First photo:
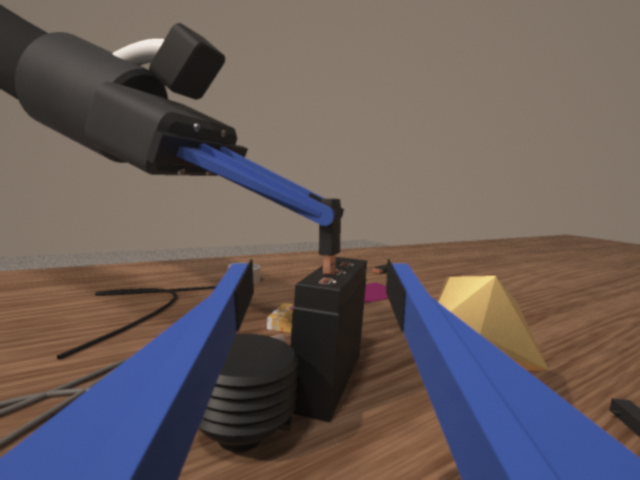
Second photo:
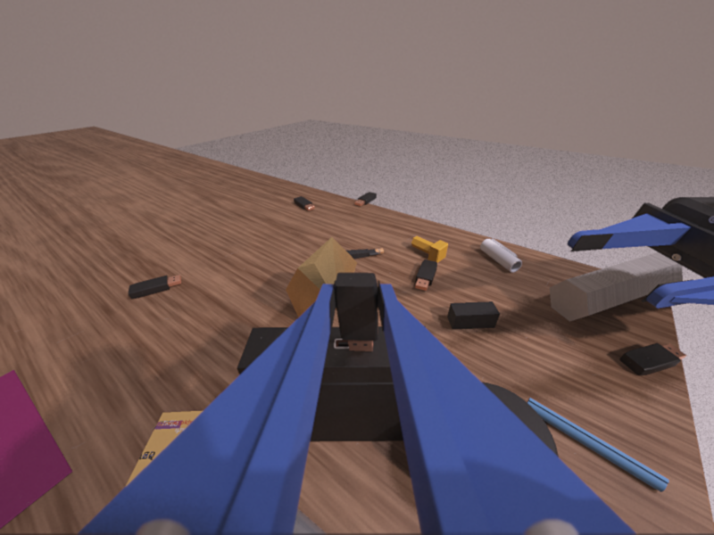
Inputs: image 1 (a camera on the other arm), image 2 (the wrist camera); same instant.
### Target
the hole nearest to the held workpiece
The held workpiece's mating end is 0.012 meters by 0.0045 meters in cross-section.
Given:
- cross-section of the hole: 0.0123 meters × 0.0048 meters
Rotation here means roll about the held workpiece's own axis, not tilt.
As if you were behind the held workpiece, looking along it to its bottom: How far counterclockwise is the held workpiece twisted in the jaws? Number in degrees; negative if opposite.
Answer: -5
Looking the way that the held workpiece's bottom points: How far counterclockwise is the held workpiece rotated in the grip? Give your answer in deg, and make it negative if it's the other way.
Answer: -5
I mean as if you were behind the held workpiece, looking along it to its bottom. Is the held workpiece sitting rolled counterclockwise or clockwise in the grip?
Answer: Clockwise
